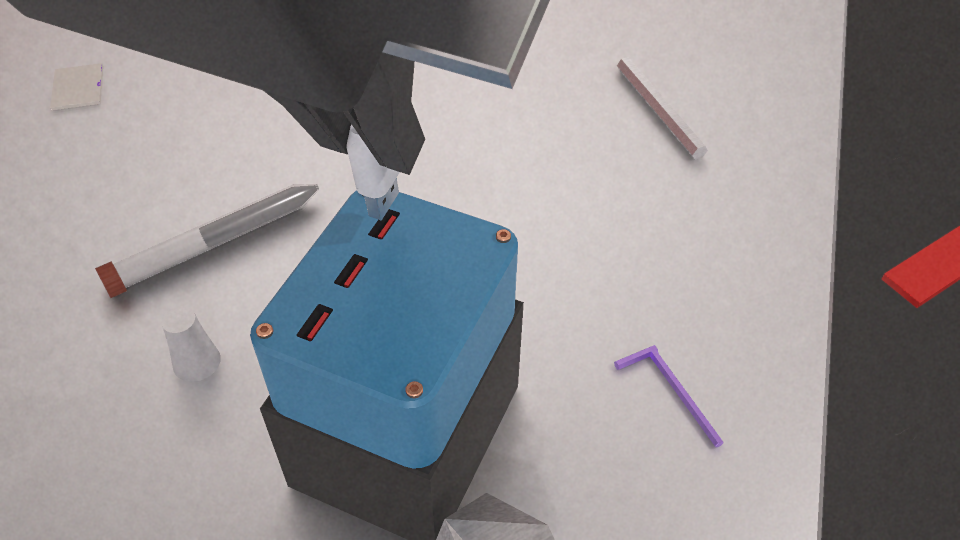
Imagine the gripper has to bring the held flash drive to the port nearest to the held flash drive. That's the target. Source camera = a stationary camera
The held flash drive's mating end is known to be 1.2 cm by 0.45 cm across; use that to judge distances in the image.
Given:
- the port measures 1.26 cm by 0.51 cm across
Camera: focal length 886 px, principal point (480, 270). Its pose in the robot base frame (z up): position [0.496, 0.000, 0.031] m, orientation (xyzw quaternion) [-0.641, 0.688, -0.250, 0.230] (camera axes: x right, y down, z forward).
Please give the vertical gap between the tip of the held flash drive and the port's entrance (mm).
9.4 mm
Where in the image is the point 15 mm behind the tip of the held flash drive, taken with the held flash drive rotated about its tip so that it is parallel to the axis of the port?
(379, 168)
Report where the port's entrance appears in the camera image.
(384, 223)
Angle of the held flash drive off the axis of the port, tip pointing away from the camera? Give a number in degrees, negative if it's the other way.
+5
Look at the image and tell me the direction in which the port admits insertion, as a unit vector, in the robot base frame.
[0.00, 0.00, -1.00]
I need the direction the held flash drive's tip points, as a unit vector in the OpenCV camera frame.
[0.03, 0.56, 0.82]
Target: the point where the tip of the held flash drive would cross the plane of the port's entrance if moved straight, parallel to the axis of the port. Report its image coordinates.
(386, 225)
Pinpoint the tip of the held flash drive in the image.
(384, 204)
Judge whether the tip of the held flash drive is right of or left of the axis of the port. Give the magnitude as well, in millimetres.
Right, 0.6 mm
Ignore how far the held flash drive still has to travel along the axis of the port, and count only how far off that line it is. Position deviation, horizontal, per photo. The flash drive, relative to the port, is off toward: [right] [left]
Right
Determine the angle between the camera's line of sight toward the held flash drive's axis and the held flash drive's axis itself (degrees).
39 deg
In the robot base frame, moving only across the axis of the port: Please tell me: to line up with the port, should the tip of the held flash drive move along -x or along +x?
+x
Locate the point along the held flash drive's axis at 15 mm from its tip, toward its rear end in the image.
(377, 171)
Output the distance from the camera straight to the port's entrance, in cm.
27.8 cm
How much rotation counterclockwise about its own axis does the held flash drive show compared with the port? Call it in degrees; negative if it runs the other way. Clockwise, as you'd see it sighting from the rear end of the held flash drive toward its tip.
0
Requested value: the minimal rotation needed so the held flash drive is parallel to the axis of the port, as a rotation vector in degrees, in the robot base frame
[3, 5, 0]
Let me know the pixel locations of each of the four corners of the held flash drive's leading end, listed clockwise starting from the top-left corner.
(386, 188), (399, 192), (381, 221), (368, 216)
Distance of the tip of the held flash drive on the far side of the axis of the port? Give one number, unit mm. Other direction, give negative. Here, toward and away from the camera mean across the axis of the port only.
-0.7
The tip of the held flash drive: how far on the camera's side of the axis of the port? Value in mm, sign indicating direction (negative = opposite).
+0.7
